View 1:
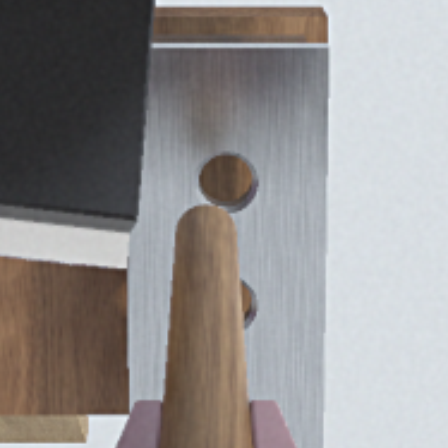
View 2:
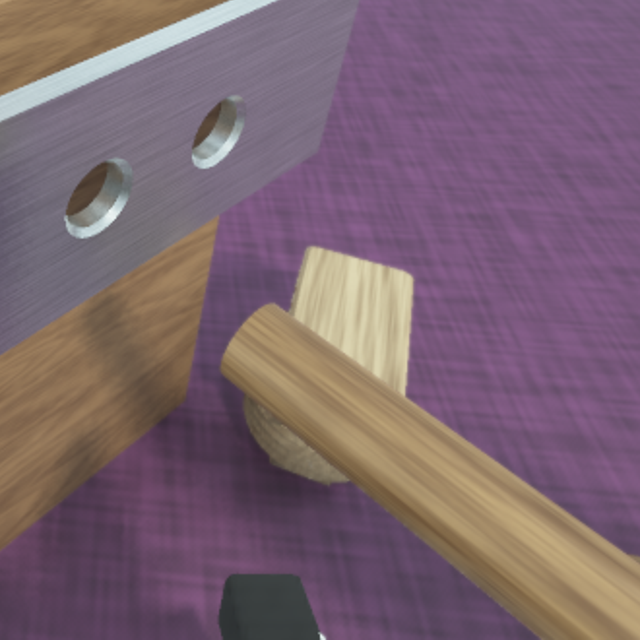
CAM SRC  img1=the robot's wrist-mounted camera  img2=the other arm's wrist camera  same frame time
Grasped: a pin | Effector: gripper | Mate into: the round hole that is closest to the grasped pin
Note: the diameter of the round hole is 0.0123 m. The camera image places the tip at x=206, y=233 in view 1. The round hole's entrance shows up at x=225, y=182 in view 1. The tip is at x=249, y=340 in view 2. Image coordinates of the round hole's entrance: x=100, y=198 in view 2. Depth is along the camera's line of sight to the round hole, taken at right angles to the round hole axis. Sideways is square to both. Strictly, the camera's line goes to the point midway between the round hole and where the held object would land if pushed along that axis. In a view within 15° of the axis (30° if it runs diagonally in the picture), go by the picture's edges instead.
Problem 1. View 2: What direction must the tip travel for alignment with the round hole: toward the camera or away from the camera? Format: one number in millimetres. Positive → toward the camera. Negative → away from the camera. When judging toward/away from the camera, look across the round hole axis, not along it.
3.0

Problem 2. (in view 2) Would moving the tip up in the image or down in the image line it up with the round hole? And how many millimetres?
3.3 mm up

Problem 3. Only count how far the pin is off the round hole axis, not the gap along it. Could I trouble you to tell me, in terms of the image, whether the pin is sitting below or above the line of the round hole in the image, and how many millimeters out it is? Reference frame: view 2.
Below, 3.3 mm
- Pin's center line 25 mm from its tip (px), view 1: x=206, y=289
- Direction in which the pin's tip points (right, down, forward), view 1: [0.00, -0.13, 0.99]
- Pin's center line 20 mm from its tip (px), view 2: x=384, y=443
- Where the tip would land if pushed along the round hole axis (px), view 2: x=96, y=221
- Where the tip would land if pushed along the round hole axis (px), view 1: x=206, y=179
